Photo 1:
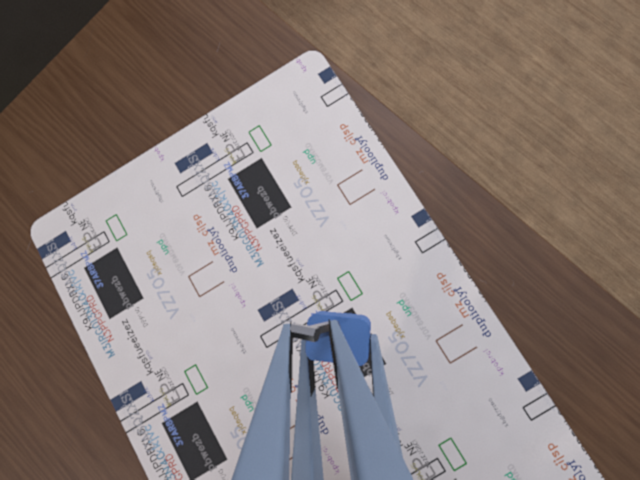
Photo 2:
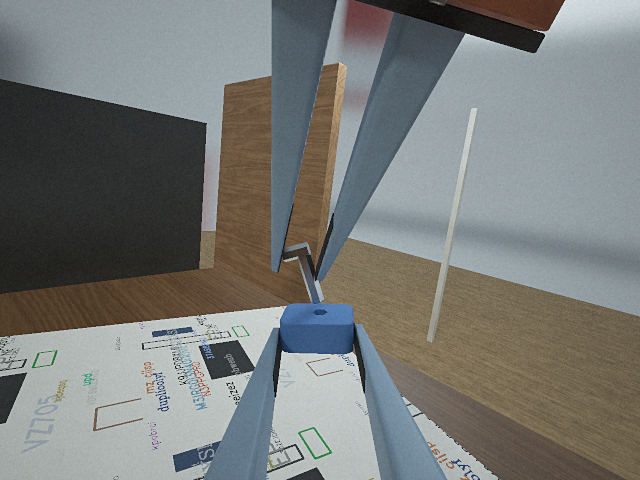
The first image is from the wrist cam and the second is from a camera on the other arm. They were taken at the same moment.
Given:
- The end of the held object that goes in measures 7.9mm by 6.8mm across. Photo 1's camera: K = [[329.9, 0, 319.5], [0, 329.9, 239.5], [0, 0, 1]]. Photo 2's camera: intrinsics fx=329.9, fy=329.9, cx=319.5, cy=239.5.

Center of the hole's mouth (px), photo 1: x=338, y=337
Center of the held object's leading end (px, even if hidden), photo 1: x=335, y=326
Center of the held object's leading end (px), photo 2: x=317, y=301
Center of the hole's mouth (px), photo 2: x=320, y=312
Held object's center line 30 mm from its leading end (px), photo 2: x=302, y=251
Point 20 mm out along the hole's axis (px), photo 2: x=319, y=277
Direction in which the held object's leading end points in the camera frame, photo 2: [0.29, 0.95, 0.15]
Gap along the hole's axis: 3.3 mm
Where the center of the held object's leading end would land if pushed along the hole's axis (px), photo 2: x=318, y=307
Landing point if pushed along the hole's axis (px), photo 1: x=336, y=325

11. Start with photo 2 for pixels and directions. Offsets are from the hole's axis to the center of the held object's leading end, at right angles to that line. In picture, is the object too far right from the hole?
No

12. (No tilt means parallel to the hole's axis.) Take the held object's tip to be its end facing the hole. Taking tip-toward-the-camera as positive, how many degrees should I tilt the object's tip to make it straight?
-2 degrees

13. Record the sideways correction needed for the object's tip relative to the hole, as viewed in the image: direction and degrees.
Left, 16°

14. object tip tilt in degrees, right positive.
16

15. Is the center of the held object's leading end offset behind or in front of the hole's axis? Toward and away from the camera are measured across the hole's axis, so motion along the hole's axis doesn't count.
Behind

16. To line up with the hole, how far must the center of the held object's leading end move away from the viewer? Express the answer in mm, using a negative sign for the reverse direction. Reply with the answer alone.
-7.2

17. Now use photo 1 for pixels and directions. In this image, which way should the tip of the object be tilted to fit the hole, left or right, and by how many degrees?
Left, 16 degrees

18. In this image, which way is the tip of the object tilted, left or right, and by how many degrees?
Right, 16 degrees

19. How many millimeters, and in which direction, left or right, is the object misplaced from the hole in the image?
1.3 mm, left

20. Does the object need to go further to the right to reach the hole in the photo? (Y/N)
Y
